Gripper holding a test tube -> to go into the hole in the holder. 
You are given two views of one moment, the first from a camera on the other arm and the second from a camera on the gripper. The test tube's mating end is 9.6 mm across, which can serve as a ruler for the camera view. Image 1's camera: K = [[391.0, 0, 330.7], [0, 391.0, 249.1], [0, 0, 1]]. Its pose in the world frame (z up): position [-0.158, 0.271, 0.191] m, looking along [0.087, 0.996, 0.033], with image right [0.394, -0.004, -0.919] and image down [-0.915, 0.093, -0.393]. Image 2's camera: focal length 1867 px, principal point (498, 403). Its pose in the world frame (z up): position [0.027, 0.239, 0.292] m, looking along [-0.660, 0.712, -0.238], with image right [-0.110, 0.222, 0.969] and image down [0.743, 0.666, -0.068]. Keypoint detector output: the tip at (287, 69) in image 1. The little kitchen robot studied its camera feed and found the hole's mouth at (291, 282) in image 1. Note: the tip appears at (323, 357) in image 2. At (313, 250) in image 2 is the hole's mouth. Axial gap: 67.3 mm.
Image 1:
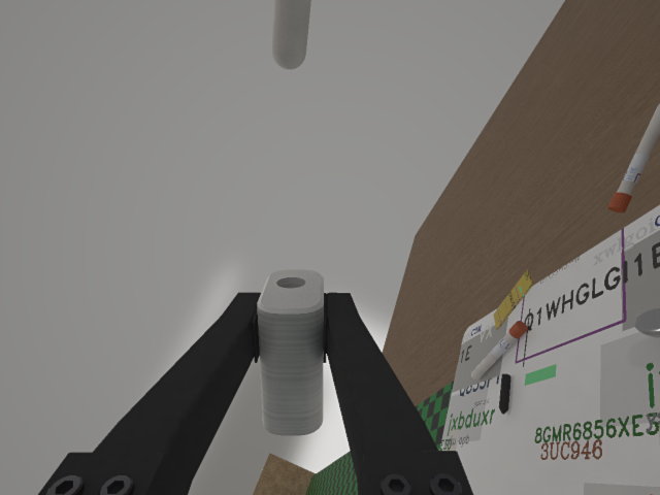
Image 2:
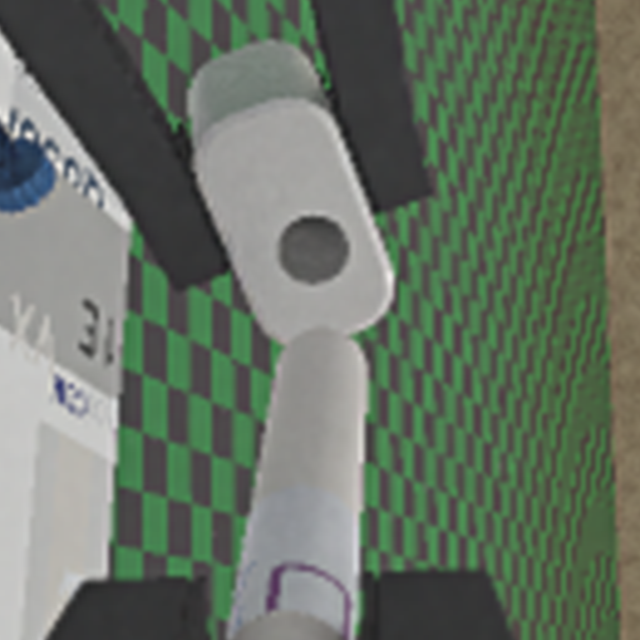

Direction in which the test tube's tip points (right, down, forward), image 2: [-0.05, -0.36, 0.93]
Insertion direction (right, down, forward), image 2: [-0.17, -0.36, 0.92]
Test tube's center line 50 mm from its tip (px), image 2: (299, 563)
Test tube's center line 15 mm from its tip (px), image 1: (292, 8)
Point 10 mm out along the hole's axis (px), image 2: (318, 270)
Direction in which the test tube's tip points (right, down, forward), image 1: [-0.13, 0.94, 0.32]

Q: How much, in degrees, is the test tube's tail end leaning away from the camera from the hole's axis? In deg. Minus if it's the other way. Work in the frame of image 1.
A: -3

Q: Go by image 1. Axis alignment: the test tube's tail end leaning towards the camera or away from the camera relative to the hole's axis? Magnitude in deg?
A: Towards, 3°

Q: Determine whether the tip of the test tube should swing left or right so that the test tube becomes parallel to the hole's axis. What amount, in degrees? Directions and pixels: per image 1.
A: Right, 6°

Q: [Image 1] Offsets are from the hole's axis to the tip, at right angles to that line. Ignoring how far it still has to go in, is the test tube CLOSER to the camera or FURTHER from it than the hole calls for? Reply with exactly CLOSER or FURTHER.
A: CLOSER
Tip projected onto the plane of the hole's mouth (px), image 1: (291, 292)
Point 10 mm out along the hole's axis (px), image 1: (290, 255)
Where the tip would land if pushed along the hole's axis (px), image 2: (284, 197)
